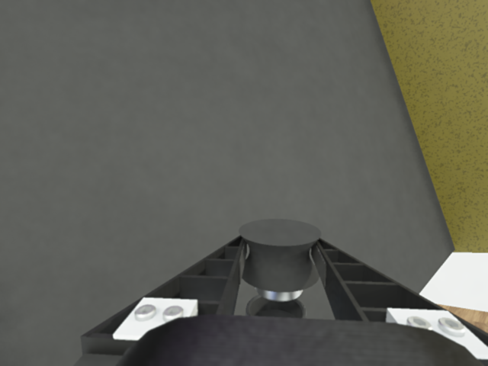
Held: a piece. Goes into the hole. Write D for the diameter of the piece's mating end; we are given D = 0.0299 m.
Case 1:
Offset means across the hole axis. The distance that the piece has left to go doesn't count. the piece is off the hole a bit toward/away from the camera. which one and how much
away, 3 mm

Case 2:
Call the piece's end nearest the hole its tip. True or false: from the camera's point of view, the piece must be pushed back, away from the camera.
False

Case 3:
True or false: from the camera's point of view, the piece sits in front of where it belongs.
False

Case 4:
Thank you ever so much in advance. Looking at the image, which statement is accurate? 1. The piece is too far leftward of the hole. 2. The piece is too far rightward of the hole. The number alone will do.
2
